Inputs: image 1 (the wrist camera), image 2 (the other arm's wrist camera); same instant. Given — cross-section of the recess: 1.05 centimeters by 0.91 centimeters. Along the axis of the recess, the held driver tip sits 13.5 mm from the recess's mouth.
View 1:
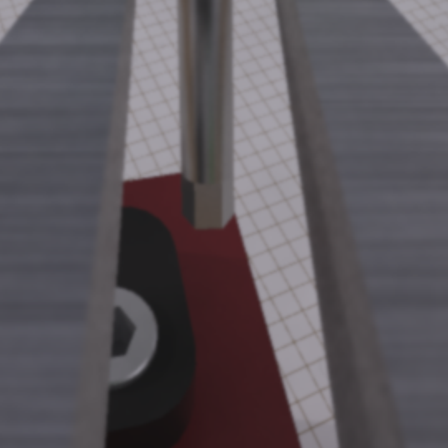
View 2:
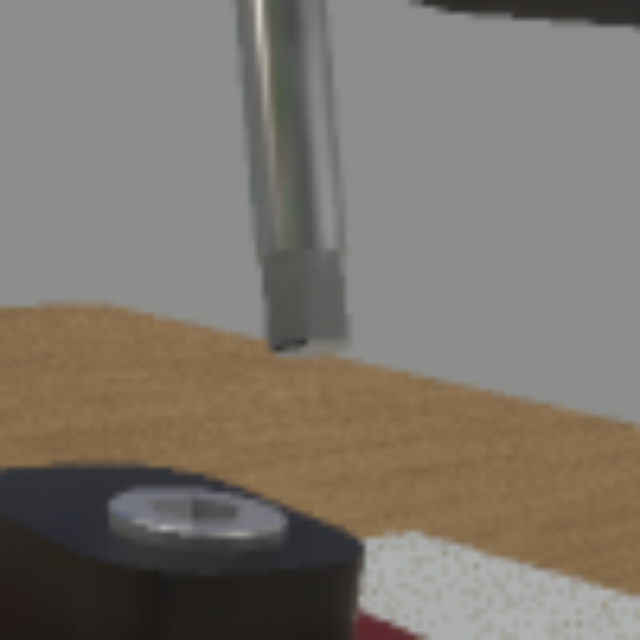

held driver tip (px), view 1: (208, 217)
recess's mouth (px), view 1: (108, 332)
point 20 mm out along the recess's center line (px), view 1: (103, 269)
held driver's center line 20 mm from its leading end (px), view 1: (206, 119)
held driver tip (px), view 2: (309, 351)
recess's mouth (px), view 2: (197, 509)
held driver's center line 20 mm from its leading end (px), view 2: (294, 168)
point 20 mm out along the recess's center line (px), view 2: (218, 309)
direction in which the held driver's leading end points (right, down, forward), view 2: [0.08, 1.00, -0.05]
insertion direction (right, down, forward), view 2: [-0.08, 0.96, 0.27]
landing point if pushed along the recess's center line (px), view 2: (295, 473)
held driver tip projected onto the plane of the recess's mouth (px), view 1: (206, 258)
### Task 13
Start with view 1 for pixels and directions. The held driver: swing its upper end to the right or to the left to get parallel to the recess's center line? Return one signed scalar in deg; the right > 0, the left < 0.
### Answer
1
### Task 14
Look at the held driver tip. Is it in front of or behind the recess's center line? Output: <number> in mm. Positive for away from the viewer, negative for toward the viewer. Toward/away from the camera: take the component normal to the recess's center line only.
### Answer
13.8
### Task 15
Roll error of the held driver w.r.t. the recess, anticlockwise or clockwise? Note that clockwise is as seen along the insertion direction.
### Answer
clockwise
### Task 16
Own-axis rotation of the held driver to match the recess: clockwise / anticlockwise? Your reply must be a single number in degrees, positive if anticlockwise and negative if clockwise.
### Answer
11
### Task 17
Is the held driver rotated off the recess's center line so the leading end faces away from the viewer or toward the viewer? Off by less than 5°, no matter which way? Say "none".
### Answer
toward
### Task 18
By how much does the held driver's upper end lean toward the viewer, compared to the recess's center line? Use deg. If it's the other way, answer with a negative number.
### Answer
-21
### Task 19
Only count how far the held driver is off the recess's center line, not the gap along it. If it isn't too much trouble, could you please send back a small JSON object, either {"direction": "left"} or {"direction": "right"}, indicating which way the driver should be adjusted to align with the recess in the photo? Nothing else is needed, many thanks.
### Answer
{"direction": "left"}
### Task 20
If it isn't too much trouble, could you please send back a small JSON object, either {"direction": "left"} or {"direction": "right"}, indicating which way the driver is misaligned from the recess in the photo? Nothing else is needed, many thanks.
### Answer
{"direction": "right"}
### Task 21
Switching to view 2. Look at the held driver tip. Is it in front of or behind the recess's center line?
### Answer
behind
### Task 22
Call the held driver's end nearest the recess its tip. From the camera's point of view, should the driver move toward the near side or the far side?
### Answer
Toward the near side.
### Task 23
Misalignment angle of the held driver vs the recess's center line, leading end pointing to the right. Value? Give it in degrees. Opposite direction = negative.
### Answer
11
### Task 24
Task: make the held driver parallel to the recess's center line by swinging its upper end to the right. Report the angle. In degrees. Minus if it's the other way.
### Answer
11
